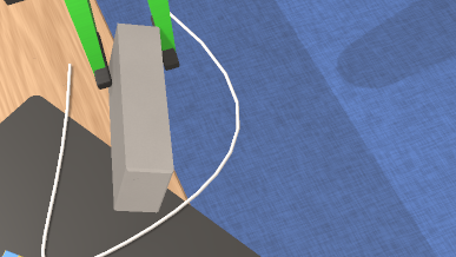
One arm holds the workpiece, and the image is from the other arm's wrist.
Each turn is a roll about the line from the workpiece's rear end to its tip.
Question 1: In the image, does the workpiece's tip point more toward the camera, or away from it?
Toward

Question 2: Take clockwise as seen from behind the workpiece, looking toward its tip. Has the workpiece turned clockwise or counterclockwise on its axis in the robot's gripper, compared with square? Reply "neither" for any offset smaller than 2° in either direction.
Counterclockwise
